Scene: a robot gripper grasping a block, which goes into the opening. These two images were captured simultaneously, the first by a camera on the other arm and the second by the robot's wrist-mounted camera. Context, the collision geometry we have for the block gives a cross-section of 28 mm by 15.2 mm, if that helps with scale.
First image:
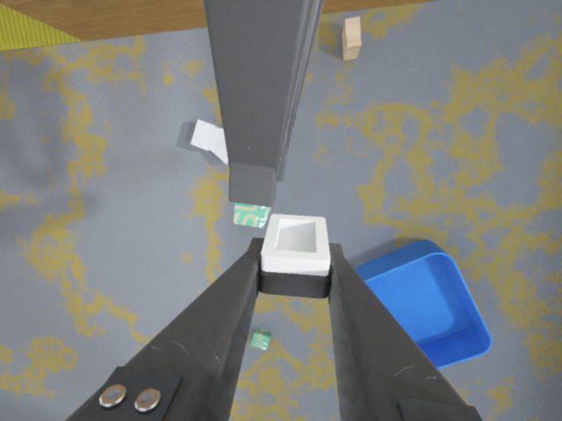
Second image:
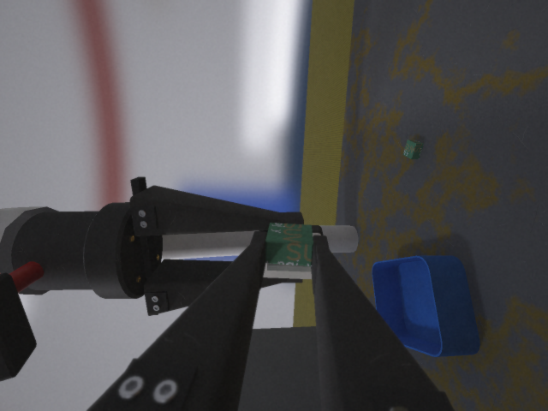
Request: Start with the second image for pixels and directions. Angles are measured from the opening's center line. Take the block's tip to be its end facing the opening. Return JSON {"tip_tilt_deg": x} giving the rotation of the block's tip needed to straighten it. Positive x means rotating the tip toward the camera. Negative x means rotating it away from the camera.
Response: {"tip_tilt_deg": -4}
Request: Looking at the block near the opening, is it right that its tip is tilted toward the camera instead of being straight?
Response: Yes
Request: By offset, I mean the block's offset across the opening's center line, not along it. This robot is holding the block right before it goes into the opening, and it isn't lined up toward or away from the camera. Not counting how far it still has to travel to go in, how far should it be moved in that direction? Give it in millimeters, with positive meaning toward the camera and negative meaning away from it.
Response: -24.0 mm
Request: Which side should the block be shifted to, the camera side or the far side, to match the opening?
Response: The far side, 24.0 mm.
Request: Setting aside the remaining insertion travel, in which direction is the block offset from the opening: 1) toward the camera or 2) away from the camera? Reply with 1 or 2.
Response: 1
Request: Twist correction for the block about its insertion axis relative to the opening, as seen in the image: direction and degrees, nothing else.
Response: counterclockwise 2°
